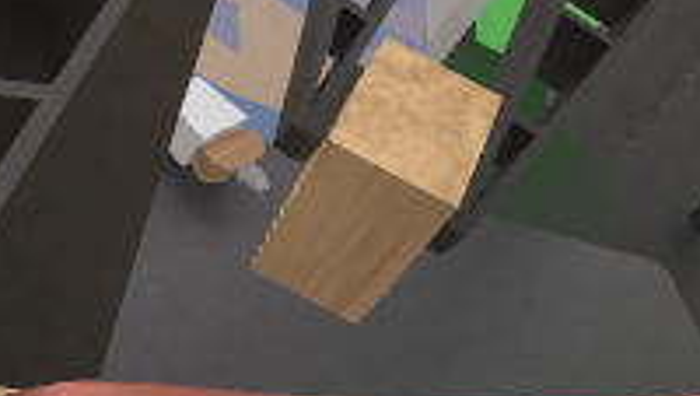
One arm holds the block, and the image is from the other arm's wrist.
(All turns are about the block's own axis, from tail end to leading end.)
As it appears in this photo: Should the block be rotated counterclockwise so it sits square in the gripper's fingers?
No
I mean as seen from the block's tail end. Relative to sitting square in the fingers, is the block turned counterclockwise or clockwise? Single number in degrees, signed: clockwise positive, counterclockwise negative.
7
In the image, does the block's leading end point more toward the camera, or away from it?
Toward
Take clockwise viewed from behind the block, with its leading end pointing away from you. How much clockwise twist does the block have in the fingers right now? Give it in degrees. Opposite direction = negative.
7
